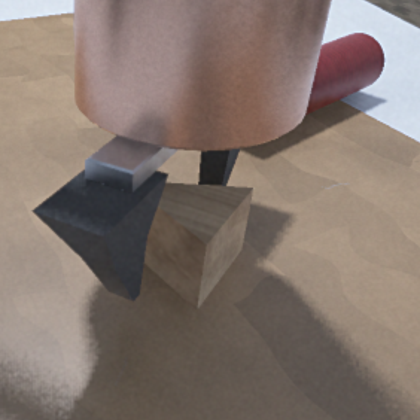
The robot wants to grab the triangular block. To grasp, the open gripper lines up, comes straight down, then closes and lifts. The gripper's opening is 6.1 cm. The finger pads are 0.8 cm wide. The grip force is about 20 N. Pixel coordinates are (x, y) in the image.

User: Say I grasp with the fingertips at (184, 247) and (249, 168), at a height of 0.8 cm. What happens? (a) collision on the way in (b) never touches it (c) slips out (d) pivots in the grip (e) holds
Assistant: a
